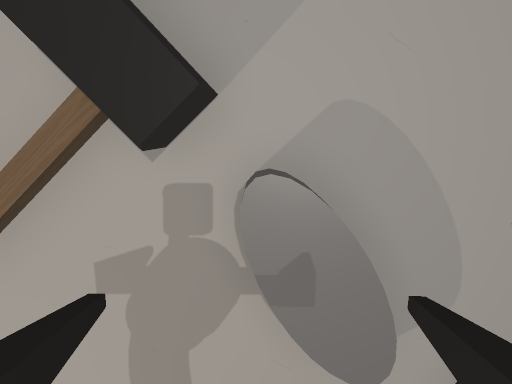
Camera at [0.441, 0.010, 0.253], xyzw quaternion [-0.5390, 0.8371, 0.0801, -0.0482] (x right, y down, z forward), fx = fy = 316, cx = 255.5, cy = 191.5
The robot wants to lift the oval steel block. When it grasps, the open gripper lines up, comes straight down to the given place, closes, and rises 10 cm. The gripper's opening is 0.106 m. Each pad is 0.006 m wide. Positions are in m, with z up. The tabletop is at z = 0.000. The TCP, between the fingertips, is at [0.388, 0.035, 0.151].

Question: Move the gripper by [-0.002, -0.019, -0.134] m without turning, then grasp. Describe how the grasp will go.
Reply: It slips out of the fingers as they lift.

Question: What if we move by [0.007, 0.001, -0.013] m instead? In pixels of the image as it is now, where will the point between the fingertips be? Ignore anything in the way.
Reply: [247, 269]

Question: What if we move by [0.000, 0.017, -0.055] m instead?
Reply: [227, 258]
